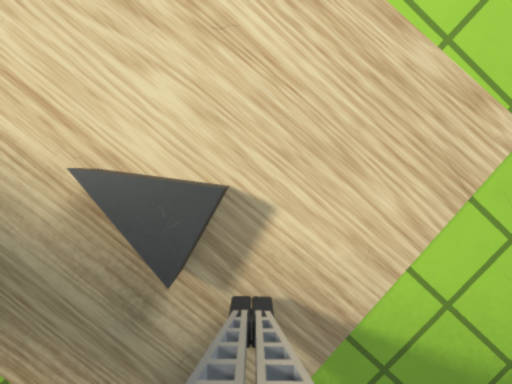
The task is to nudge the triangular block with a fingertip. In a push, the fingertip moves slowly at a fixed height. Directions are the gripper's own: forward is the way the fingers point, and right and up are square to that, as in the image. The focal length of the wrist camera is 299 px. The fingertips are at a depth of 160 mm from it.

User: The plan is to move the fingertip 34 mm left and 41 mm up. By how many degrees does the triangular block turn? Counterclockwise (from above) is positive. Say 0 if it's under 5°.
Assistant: 0
